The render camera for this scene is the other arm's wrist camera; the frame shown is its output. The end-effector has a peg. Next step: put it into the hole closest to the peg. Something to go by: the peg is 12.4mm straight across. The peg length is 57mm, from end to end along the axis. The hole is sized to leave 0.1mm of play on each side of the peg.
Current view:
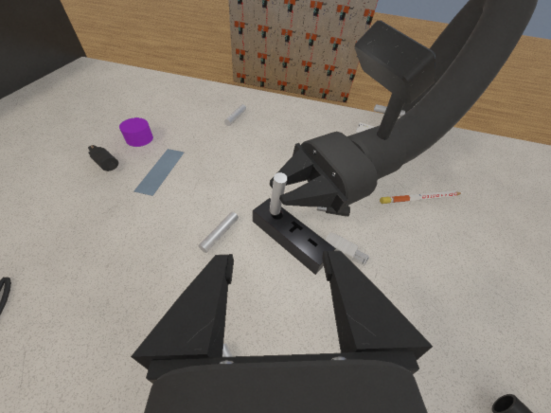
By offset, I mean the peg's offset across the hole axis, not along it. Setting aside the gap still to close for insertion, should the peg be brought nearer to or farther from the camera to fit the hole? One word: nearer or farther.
farther

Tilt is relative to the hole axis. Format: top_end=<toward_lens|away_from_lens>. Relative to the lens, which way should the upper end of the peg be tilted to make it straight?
top_end=away_from_lens

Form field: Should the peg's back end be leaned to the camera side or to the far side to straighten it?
The back end should be leaned 6° to the far side.

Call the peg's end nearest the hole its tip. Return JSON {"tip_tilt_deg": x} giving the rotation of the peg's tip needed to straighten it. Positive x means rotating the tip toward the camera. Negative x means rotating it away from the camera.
{"tip_tilt_deg": 6}

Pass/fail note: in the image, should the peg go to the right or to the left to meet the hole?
To the right

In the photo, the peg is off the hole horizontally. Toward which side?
The left side

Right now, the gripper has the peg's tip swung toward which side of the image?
Left
